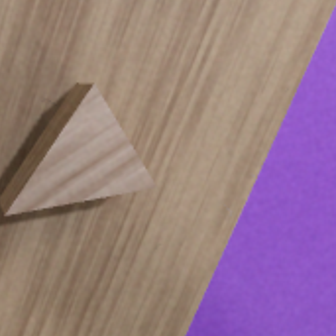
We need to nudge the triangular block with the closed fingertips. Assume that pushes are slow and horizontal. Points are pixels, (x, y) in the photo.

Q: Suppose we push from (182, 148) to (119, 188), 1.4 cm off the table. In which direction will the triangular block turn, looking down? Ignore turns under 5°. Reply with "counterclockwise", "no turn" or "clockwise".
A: clockwise
